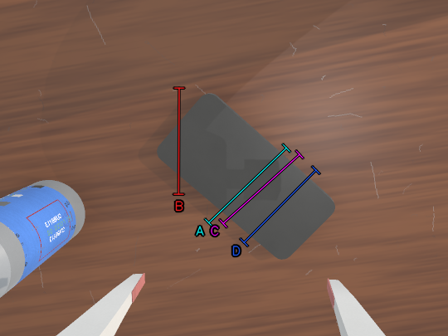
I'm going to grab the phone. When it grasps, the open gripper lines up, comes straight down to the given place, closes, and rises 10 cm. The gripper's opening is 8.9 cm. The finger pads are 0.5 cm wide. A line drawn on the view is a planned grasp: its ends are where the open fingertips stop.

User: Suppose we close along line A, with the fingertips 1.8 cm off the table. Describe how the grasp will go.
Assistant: The fingers miss it, and close on air.
